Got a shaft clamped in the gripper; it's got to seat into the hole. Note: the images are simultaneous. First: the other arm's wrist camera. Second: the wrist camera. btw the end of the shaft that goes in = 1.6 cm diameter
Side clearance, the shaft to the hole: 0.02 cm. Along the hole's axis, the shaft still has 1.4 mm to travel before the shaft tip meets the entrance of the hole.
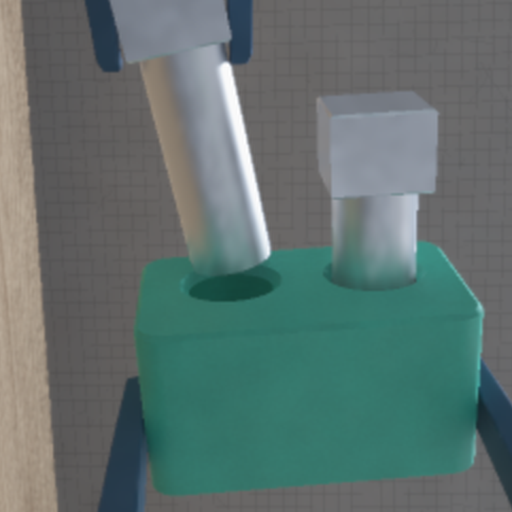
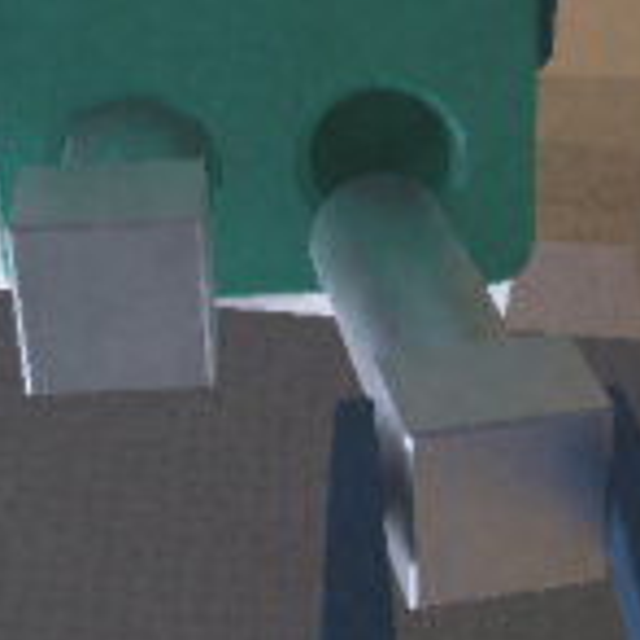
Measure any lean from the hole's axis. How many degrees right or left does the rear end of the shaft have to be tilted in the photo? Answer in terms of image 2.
9° left.
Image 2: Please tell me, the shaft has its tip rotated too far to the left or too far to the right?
Too far to the left.
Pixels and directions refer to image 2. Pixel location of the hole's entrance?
(380, 162)
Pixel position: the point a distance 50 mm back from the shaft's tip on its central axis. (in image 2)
(490, 469)
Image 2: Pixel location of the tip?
(378, 237)
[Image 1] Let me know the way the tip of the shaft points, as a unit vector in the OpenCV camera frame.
[0.20, 0.88, 0.44]
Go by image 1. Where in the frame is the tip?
(231, 259)
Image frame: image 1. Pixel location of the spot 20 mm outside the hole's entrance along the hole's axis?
(223, 180)
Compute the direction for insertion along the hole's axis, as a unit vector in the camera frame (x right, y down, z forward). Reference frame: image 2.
[-0.06, -0.49, 0.87]
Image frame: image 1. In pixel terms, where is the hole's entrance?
(230, 281)
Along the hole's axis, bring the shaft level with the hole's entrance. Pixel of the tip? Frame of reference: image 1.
(231, 265)
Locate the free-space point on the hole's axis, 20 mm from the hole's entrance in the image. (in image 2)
(390, 240)
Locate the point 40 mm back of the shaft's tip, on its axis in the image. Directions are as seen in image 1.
(183, 58)
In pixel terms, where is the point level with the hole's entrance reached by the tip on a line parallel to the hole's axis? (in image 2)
(377, 232)
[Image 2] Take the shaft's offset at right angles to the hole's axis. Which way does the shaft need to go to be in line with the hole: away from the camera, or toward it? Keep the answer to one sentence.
It needs to go toward the camera.
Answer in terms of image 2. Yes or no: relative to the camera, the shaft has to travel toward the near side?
Yes
